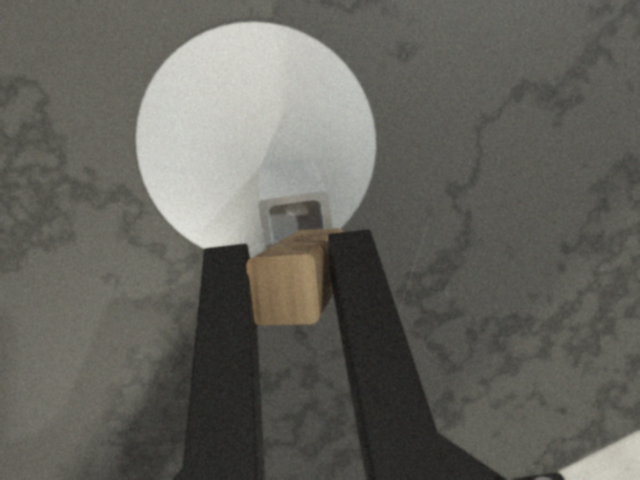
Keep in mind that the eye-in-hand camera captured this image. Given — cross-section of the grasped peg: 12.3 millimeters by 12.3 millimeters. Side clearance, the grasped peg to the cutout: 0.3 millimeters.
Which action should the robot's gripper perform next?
Swing the grasped peg's tail end 13° right and 13° away from the camera, pivoting on its tip. Turn it 2° counterclockwise, as seen from its tail end. Move the grasped peg 4 mm left and 7 mm towards the camera. Then slide it straight in.
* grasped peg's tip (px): (319, 254)
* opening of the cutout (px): (297, 228)
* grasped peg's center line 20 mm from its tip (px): (302, 270)
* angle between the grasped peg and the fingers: 42°
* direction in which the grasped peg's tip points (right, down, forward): [0.18, -0.14, 0.97]
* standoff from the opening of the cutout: 4 mm
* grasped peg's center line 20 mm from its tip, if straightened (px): (329, 286)
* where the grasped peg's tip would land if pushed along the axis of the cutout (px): (318, 249)
